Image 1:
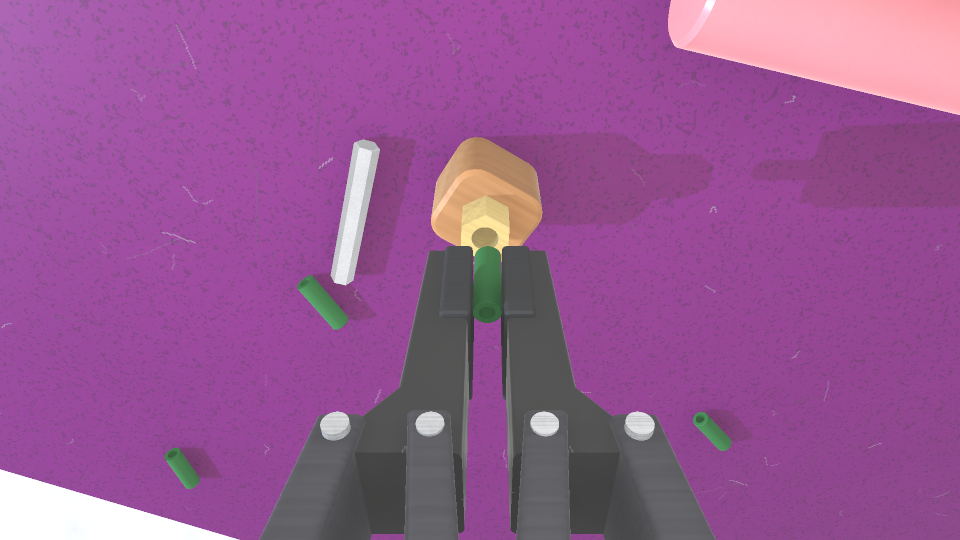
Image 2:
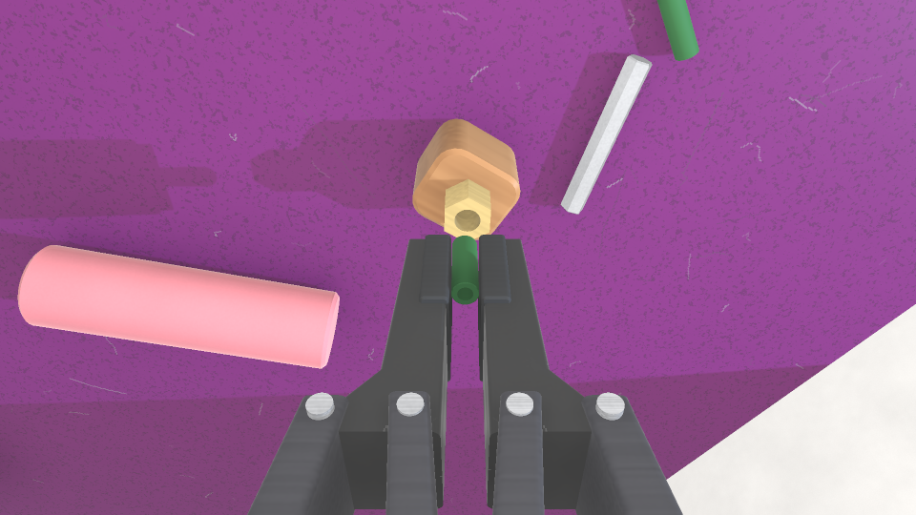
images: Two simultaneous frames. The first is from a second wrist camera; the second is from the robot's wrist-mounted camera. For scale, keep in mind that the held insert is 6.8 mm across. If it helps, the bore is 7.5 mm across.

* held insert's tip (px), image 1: [487, 256]
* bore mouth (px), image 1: [485, 238]
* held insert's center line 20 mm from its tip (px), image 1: [487, 308]
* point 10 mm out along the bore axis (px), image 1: [484, 259]
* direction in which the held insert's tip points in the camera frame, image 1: [0.01, -0.62, 0.78]
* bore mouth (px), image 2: [467, 220]
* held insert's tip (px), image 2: [464, 246]
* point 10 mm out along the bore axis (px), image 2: [467, 240]
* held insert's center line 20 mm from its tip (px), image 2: [465, 290]
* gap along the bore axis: 11 mm
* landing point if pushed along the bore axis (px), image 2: [464, 224]
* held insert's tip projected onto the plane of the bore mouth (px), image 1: [487, 234]
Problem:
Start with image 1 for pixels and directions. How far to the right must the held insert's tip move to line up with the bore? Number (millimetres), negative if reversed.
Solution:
-1
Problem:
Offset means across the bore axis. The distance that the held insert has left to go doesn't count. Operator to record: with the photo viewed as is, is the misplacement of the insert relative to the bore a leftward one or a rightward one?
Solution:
Rightward
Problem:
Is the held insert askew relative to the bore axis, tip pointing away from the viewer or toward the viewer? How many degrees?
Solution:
toward, 2°
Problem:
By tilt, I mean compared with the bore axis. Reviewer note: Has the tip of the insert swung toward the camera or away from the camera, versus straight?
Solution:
The tip has swung 2° toward the camera.
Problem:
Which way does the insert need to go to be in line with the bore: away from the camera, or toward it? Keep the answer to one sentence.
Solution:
It needs to go away from the camera.
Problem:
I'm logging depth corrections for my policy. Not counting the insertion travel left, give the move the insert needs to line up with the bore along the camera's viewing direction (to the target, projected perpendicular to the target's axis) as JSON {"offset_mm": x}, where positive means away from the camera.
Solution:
{"offset_mm": 1}
